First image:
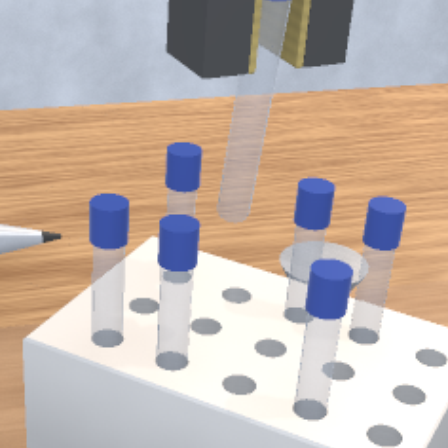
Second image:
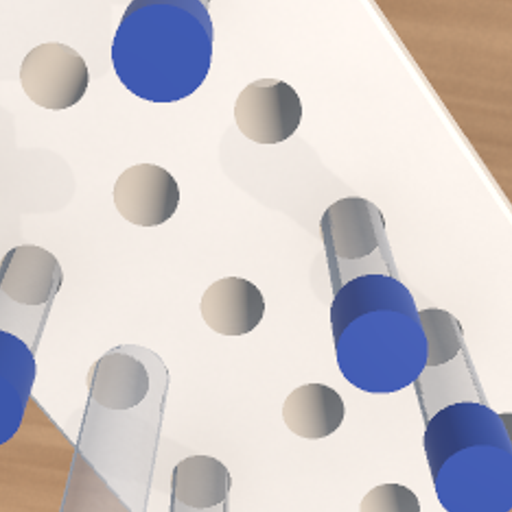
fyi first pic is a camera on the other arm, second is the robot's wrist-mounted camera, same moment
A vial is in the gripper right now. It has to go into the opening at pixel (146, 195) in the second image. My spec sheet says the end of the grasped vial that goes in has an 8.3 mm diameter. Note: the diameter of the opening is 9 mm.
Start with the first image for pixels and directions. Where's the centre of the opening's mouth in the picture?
(205, 326)
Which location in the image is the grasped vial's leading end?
(232, 212)
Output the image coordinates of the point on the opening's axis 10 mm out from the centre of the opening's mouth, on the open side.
(208, 296)
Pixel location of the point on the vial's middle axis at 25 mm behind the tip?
(246, 134)
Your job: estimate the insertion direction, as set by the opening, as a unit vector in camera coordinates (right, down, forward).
[-0.07, 0.82, 0.57]
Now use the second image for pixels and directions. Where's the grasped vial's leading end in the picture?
(133, 370)
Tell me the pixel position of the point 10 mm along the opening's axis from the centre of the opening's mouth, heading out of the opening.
(141, 218)
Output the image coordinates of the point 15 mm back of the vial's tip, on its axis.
(113, 464)
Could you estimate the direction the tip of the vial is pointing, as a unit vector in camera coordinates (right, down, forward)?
[0.08, -0.59, 0.80]
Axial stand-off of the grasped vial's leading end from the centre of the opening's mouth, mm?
39 mm
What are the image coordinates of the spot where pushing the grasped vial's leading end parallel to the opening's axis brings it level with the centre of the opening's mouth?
(153, 249)
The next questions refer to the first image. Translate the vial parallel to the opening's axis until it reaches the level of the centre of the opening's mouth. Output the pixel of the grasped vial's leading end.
(221, 340)
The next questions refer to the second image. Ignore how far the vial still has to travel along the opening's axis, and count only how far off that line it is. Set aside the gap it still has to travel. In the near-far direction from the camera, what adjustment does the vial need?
Move it nearer the camera.
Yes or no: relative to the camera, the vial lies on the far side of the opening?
Yes
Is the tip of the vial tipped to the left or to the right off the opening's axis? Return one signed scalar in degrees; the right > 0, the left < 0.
1
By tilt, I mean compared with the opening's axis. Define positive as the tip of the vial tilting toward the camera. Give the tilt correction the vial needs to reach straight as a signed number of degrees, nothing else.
-15
